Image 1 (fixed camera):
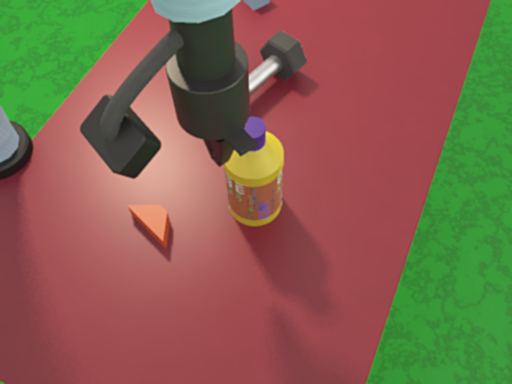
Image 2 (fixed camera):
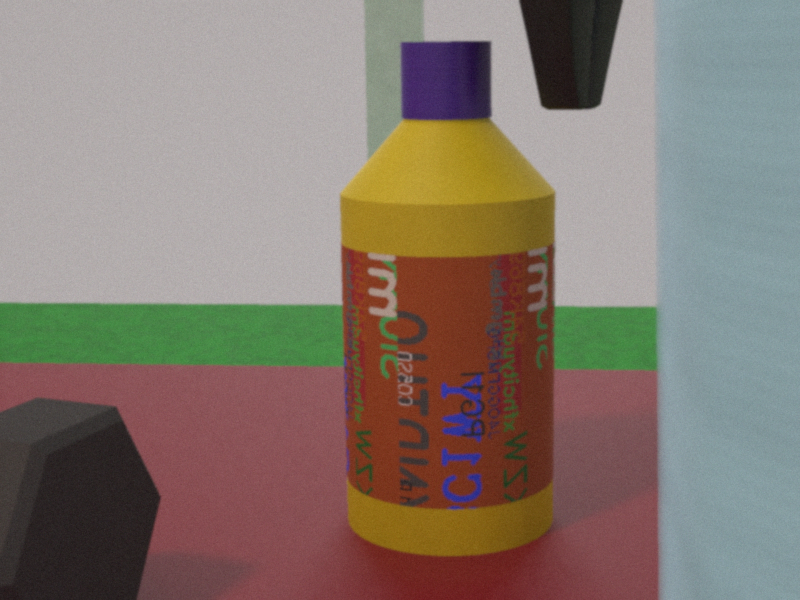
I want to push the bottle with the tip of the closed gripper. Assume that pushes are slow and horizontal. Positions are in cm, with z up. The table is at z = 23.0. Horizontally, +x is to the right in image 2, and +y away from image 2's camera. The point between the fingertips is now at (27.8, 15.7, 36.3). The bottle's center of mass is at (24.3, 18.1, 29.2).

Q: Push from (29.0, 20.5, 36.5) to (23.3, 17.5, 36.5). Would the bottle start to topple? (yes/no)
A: yes
